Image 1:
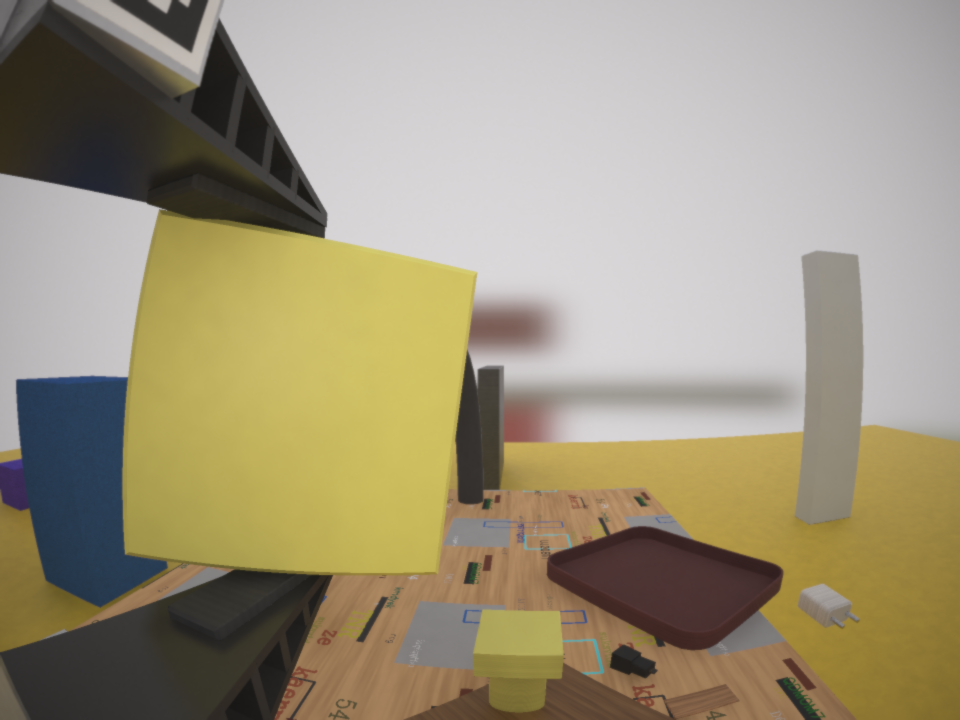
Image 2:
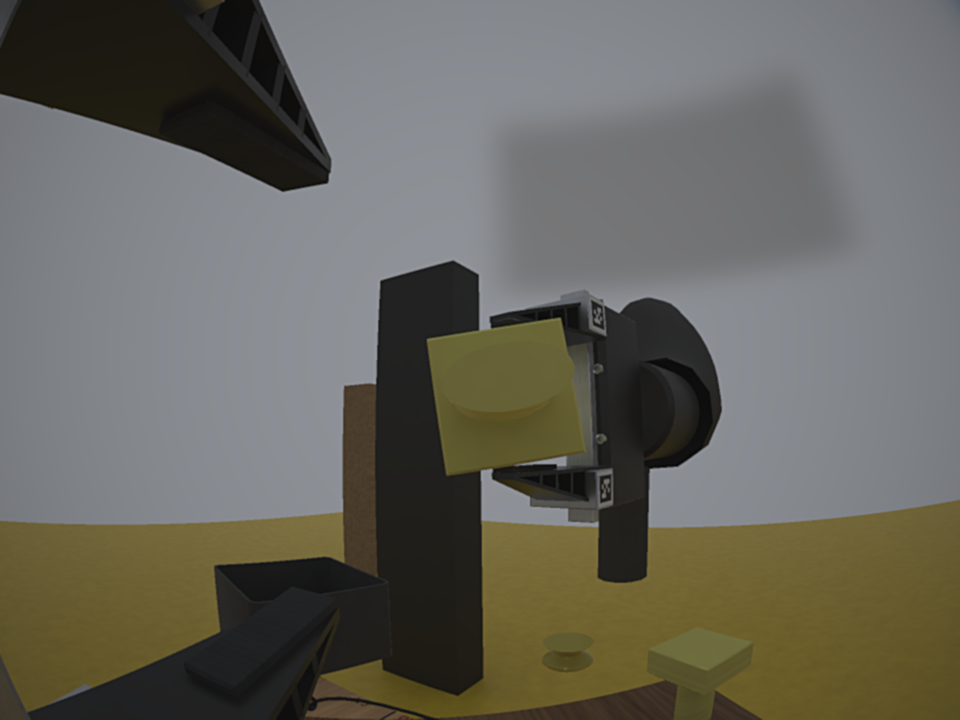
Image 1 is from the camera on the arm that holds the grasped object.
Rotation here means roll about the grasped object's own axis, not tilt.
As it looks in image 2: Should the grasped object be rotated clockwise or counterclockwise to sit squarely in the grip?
Clockwise

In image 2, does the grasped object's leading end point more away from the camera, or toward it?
Toward
